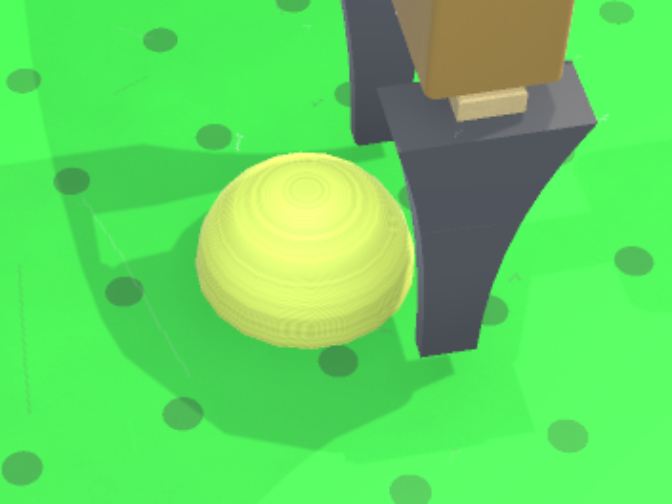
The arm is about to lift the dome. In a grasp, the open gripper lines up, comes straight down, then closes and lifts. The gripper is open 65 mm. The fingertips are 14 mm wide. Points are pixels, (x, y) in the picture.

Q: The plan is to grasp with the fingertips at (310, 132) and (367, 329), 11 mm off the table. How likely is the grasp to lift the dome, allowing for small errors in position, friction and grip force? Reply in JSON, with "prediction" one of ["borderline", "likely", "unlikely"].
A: {"prediction": "borderline"}
